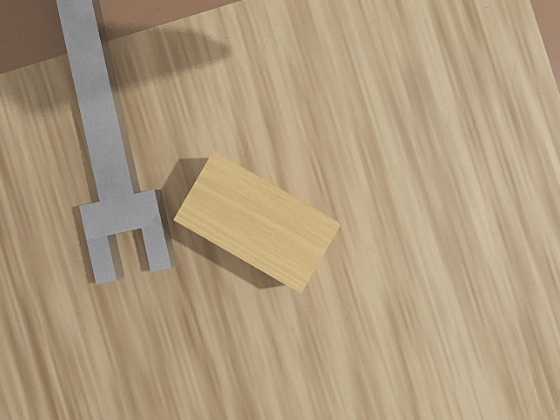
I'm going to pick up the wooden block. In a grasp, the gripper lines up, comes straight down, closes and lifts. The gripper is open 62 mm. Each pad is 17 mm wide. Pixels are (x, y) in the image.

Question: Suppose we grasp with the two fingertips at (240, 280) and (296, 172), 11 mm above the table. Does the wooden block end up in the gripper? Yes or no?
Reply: Yes
